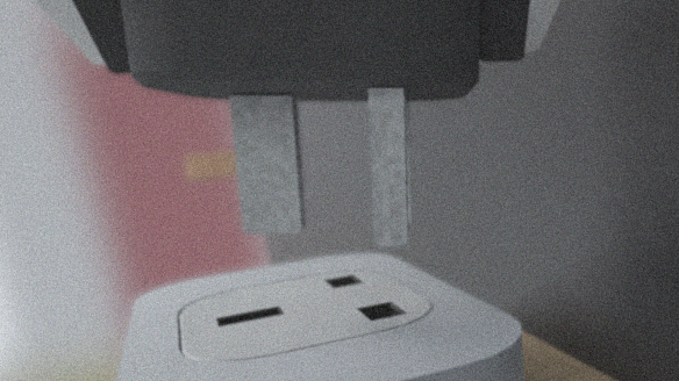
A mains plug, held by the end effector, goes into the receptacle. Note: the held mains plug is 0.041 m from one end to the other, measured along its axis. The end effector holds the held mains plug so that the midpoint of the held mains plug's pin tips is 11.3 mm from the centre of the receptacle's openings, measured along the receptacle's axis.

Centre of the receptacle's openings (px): [300, 306]
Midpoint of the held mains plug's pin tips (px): [329, 231]
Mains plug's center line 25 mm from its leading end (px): [317, 39]
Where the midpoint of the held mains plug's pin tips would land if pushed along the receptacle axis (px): [341, 307]

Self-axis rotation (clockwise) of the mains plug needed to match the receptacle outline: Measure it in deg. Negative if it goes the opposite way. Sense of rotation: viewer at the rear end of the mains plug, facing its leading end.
-21

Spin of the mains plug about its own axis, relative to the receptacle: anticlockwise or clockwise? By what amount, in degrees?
Clockwise, 21°

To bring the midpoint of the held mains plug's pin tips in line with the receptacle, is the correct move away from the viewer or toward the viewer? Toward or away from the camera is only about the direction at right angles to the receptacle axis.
Away

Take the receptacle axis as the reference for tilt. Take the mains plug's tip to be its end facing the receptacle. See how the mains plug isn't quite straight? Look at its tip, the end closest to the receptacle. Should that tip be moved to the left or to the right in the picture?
Right

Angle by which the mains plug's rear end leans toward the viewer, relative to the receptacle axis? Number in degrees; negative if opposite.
-1

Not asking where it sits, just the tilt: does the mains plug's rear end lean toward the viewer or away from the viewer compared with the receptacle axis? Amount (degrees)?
Away, 1°
